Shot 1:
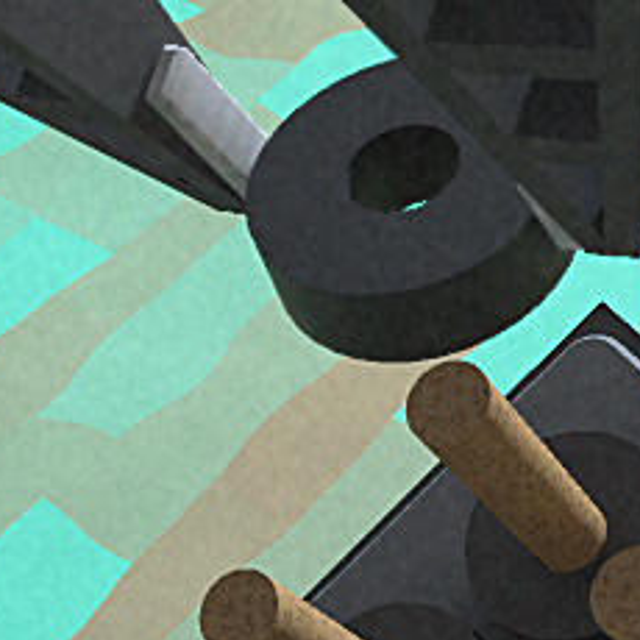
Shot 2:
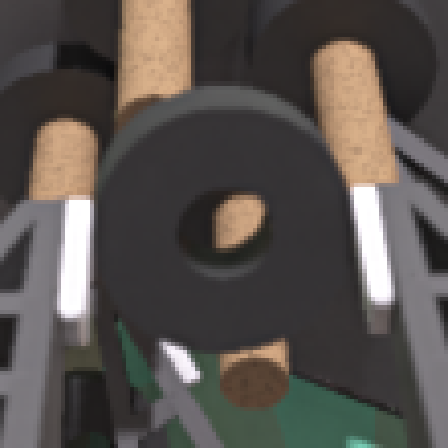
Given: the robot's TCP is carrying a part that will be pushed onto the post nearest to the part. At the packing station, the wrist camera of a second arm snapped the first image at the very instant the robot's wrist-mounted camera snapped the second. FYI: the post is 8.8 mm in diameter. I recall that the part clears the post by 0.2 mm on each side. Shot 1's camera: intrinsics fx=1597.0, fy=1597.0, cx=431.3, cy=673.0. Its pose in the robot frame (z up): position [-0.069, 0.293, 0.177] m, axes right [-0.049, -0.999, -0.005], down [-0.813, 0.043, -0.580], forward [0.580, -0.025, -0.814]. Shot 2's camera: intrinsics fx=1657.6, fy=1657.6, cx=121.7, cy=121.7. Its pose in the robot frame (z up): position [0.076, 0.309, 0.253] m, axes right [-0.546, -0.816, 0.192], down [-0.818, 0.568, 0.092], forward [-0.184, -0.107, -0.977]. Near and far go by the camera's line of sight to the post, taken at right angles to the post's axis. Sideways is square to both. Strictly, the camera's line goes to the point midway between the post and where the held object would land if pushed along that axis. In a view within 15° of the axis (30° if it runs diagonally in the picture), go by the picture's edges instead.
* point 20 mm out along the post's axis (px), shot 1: (354,300)
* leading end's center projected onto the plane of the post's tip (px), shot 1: (526,368)

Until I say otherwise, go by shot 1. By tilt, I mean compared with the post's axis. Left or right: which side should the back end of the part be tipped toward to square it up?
Left
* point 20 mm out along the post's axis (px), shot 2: (153,229)
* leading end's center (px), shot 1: (427,242)
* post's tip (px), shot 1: (447,402)
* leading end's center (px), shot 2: (217,205)
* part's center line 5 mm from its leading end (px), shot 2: (222,222)
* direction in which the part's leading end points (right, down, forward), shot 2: [-0.03, -0.29, 0.96]
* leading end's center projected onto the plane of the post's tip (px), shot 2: (212,90)

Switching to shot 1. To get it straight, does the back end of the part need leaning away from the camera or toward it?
Toward the camera

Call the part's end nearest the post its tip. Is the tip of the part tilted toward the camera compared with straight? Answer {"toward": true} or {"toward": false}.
{"toward": true}
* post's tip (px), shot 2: (154,127)
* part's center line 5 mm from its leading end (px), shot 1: (411,196)

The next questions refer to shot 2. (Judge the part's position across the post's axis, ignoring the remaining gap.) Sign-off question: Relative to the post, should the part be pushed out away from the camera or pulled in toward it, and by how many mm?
Out away from the camera, 4.8 mm

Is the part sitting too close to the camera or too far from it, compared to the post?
Too close

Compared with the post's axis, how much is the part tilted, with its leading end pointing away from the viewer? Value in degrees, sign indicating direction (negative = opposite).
+15

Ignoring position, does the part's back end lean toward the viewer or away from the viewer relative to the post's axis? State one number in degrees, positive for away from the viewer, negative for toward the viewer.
-15

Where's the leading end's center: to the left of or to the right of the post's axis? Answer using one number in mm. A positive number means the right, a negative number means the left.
+6.6

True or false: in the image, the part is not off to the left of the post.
True
